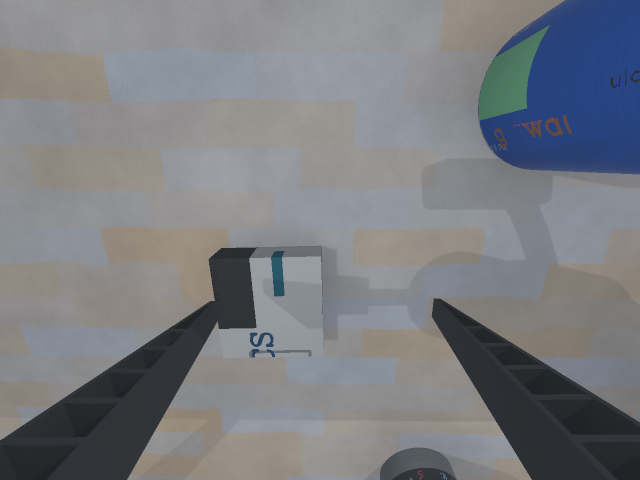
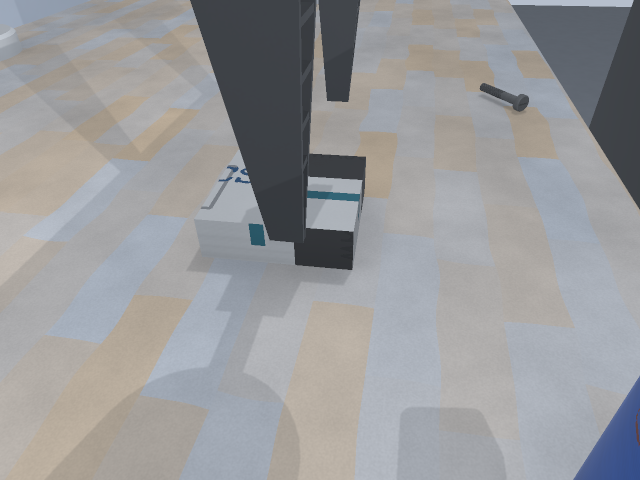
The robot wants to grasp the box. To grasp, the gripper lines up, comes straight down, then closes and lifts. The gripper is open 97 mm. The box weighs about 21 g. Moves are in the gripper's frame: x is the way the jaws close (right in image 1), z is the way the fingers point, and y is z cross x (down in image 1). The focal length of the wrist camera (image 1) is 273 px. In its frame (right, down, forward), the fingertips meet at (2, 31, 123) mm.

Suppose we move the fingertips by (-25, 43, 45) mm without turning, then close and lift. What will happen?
It's held firmly, and lifts cleanly.

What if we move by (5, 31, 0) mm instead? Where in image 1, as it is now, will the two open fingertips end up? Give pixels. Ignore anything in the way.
(235, 367) and (436, 365)

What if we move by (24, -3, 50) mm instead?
(284, 263) and (440, 261)
